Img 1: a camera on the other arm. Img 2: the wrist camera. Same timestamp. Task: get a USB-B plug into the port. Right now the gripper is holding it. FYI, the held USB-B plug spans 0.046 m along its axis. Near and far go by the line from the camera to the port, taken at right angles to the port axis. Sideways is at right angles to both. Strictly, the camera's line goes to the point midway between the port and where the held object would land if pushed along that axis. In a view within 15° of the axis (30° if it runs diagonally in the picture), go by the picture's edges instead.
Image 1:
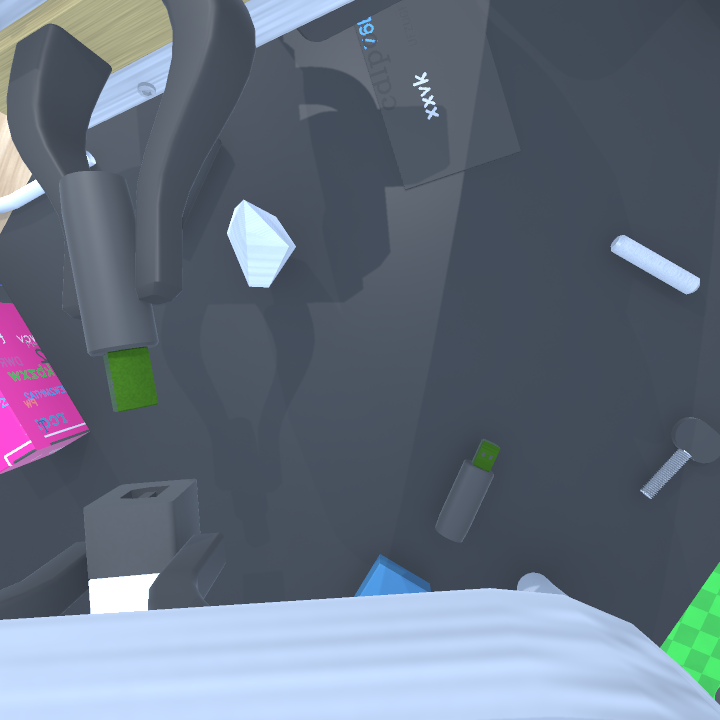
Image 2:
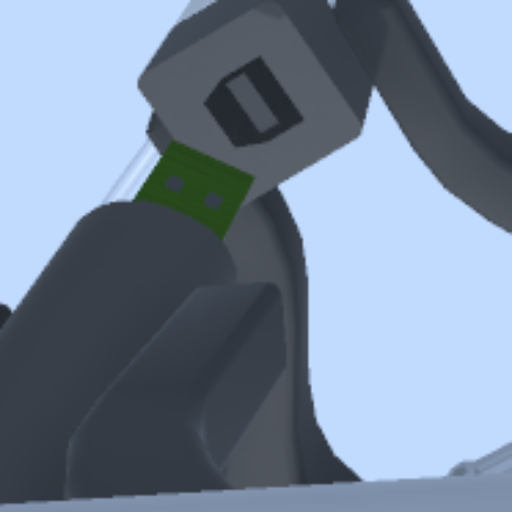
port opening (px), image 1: (144, 492)
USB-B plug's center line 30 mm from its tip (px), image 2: (56, 433)
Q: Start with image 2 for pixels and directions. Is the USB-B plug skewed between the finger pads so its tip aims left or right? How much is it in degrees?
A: 0.0°
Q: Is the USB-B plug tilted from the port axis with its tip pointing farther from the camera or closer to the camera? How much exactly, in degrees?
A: closer, 5.4°
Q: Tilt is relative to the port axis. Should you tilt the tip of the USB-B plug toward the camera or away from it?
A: away
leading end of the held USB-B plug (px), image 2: (199, 189)
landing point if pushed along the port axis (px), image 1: (141, 491)
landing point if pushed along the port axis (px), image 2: (238, 105)
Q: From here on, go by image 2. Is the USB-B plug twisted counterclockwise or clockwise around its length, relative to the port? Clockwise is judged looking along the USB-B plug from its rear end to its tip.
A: counterclockwise
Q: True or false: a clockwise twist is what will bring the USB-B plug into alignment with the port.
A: True
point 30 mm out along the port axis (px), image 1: (134, 344)
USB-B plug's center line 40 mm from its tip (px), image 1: (99, 215)
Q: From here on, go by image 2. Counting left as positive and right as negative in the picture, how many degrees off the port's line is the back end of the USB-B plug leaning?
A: 3.4°
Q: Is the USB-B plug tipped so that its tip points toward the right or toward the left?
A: Its tip points toward the right.
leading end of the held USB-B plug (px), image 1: (135, 408)
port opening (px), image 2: (251, 106)
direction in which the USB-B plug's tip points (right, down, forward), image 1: [0.18, 0.98, 0.01]
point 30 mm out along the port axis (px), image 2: (177, 270)
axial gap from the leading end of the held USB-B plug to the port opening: 17.1 mm
